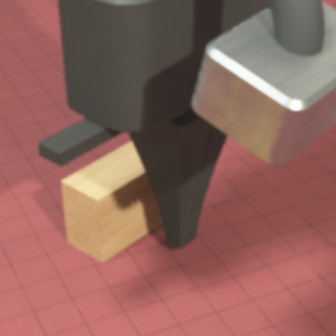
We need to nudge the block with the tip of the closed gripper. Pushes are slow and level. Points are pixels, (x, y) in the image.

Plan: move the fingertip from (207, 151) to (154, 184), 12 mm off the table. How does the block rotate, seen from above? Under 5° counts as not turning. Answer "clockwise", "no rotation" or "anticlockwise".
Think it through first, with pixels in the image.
In the image, it goes mostly left.
The center of mass is at (121, 197). Projected to the push's height, it's at (122, 204).
The push's line passes through the center of mass.
Pushing left, through the center of mass, slides it with almost no turn.
Answer: no rotation
